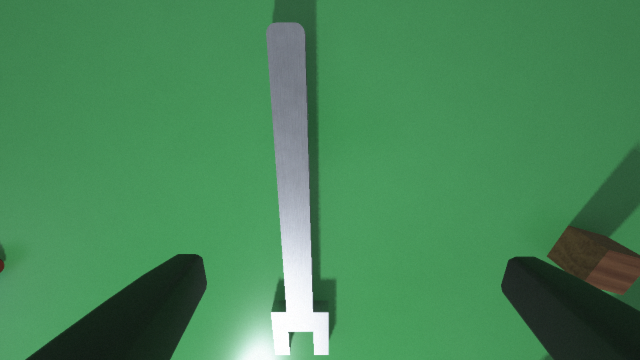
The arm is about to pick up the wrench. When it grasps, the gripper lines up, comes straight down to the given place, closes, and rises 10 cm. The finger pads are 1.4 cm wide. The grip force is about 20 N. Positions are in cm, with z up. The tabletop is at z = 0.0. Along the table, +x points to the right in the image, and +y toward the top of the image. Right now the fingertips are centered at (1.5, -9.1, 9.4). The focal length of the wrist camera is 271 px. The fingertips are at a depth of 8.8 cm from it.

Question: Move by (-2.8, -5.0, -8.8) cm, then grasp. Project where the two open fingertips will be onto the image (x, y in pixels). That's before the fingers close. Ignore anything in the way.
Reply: (227, 245) and (367, 246)

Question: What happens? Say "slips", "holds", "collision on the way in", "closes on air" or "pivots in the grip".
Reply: holds

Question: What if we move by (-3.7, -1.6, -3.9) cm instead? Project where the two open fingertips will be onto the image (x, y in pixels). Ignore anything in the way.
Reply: (167, 244) and (368, 245)

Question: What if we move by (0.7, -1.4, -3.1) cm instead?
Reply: (254, 250) and (470, 252)

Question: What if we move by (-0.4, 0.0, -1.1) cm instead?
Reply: (207, 250) and (474, 252)
